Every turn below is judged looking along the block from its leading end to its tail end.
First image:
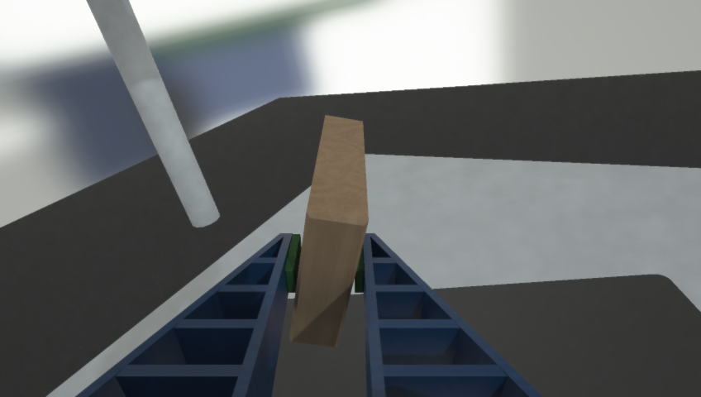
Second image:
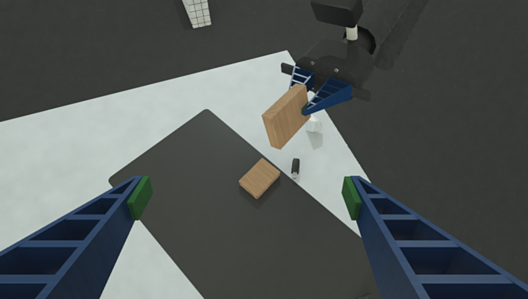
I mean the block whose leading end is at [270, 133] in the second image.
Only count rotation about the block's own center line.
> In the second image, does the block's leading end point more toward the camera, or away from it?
Toward
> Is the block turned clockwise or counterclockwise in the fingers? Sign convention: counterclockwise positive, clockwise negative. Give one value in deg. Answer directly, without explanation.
+10
